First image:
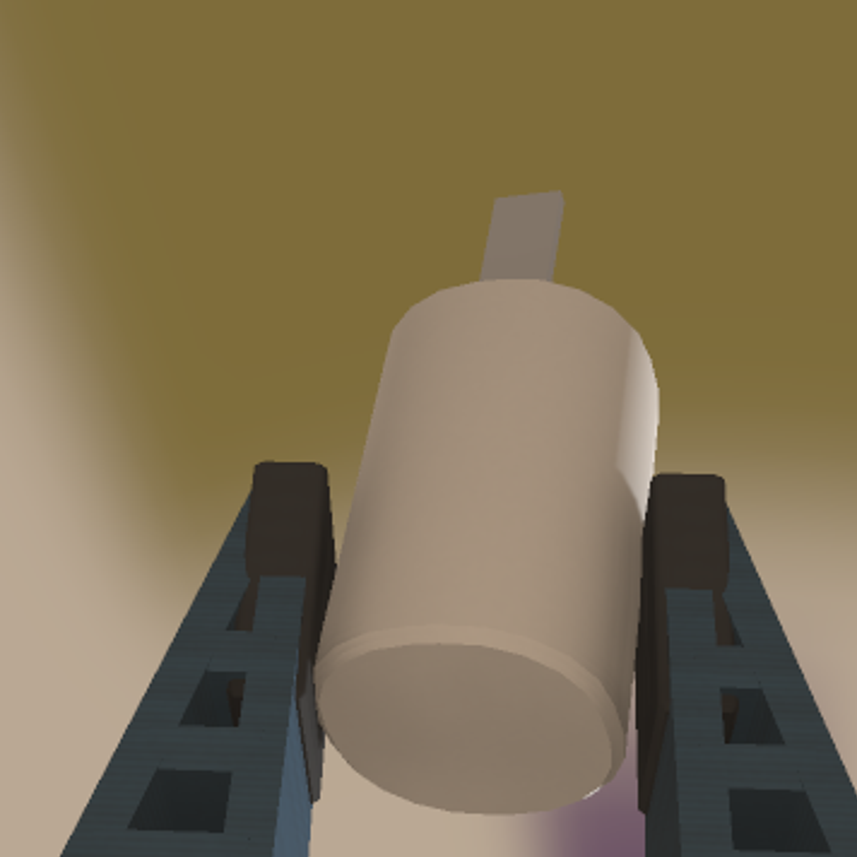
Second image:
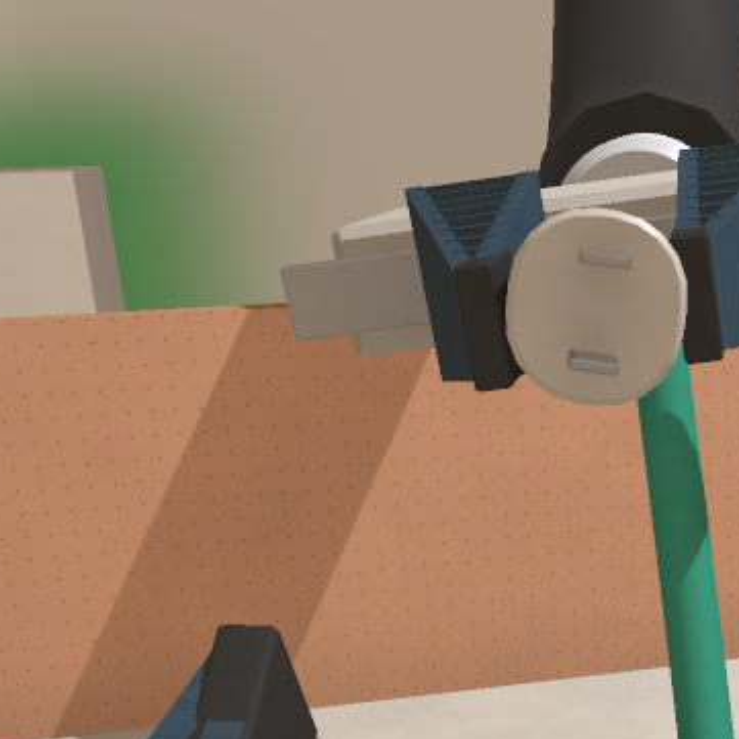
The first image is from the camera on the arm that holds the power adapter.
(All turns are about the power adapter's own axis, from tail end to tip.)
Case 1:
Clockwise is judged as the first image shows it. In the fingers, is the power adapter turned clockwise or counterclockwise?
counterclockwise
